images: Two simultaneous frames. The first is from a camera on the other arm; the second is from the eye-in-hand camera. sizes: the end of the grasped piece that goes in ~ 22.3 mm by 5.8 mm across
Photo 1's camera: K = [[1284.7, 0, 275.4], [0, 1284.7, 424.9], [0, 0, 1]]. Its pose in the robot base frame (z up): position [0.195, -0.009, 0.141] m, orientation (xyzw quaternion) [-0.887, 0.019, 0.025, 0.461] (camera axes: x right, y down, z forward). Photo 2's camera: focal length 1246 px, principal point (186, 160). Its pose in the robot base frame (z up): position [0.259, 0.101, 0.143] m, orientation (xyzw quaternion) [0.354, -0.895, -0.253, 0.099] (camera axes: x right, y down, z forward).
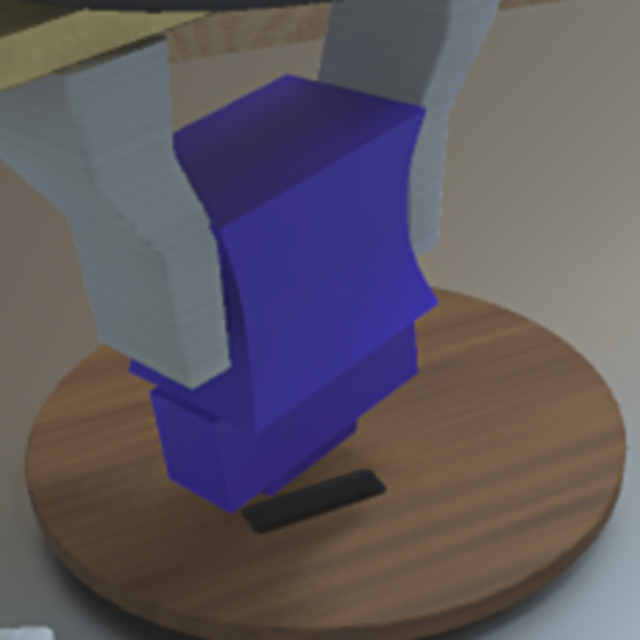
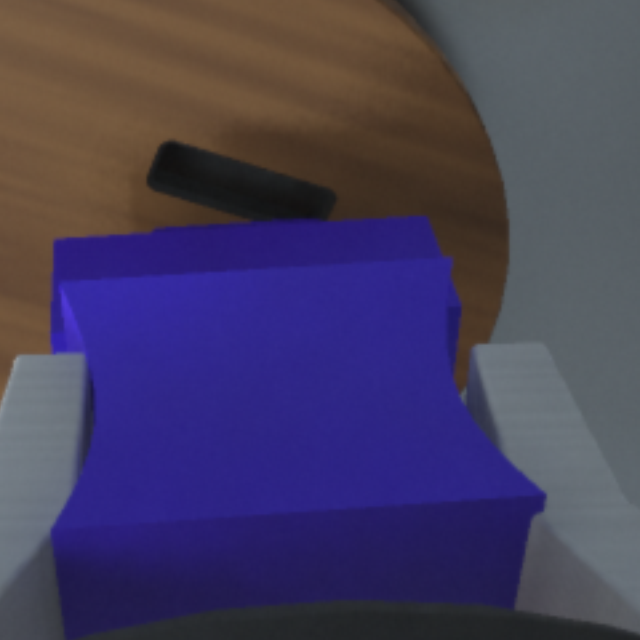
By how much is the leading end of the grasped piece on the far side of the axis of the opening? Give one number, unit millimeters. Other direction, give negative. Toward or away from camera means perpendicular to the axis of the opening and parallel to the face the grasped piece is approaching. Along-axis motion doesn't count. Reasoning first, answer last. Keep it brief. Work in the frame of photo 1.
Photo 1: leading end at (302, 457), opening at (314, 500)
Photo 2: leading end at (236, 240), opening at (241, 189)
Let g be the gap along the axis, d the offset away from photo 1's camera, and s the offset to the right in photo 1
s ≈ -1.5 mm
In photo 1 it looks 7.3 mm out along the axis: 0.78 g + 0.62 d = 7.3
In photo 2 it looks -1.1 mm across the axis (right is positive): -0.73 d - 0.68 s = -1.1
Solving: g = 7.1 mm, d = 2.9 mm
So: +2.9
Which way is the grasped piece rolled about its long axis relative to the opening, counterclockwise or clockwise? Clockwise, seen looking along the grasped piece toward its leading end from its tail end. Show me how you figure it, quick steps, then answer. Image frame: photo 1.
Across its leading end, its midline runs from (258, 490) to (345, 425)
Matched to the opening, that would run from (244, 479) to (359, 435)
So it's rolled about 22° counterclockwise
So: Counterclockwise
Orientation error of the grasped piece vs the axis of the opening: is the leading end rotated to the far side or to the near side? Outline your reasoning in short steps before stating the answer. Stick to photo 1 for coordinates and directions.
Leading end at (302, 457)
50 mm back along its center line: (263, 184)
If it were straight, that would be at (285, 178)
The difference has a component of 3.9 px to the near side
At about 2.91 px/mm, that's 3.9 / 2.91 = 1.3 mm
Its tail end leans asin(1.3 / 50) = 1° that way, so its leading end points to the far side
So: Far side
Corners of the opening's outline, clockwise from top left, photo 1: (244, 510), (366, 470), (383, 490), (259, 532)
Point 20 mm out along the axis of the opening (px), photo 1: (308, 401)
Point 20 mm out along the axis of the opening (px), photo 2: (248, 283)
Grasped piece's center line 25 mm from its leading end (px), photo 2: (258, 376)
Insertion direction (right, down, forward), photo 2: [0.00, -0.52, 0.85]
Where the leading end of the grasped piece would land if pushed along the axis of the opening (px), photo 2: (234, 209)
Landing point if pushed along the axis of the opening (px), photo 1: (304, 490)
